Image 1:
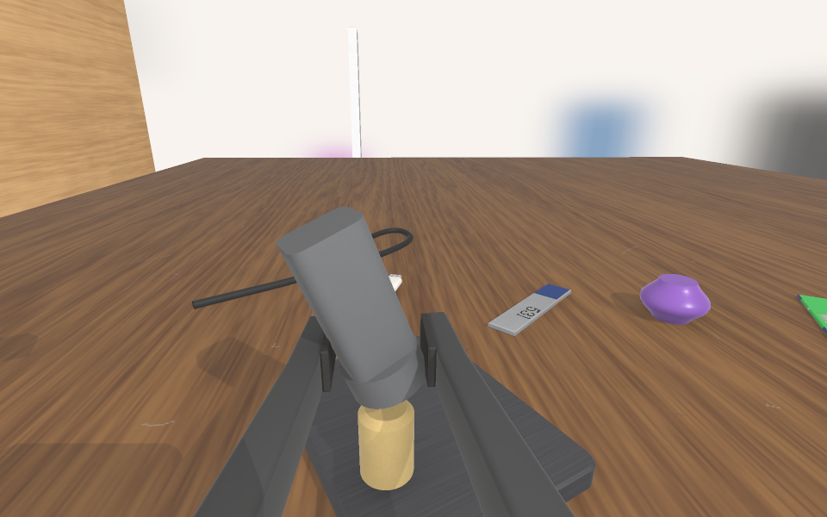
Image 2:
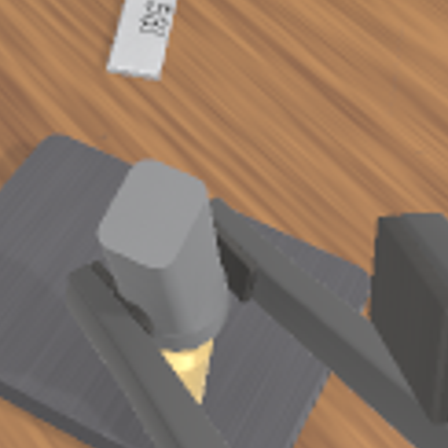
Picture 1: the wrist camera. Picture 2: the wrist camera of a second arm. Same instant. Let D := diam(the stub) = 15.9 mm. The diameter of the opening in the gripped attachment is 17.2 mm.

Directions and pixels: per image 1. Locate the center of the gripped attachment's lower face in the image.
x=390, y=377

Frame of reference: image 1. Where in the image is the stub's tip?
x=386, y=406

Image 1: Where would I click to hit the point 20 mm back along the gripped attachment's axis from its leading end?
x=363, y=323

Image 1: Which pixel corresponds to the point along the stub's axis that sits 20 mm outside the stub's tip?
x=385, y=343

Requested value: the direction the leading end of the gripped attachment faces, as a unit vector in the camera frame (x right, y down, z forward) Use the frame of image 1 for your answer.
[0.31, 0.83, 0.46]

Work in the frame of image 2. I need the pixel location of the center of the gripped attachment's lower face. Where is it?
x=178, y=301

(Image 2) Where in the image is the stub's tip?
x=176, y=333

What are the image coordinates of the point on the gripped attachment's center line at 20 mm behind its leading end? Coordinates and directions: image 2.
x=168, y=268

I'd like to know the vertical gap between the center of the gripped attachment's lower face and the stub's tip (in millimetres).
7.7 mm

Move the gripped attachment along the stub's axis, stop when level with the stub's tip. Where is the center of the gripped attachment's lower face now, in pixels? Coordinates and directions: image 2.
x=174, y=323

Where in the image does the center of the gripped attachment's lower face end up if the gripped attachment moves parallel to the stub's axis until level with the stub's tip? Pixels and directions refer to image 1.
x=390, y=400

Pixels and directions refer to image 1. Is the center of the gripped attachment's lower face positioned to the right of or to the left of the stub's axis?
Right

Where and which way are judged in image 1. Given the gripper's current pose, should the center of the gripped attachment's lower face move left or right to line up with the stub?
Left

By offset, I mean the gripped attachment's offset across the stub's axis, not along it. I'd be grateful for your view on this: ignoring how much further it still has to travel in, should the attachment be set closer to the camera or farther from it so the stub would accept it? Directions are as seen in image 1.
closer

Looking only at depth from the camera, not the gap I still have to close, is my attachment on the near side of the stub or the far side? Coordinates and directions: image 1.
It's on the far side.

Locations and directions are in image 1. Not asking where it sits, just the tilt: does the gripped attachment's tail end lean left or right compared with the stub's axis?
Left

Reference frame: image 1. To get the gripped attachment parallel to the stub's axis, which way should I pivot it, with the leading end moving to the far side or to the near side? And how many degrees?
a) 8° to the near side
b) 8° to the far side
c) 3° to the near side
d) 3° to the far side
a

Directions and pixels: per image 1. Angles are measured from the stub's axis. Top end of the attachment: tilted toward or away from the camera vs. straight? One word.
toward
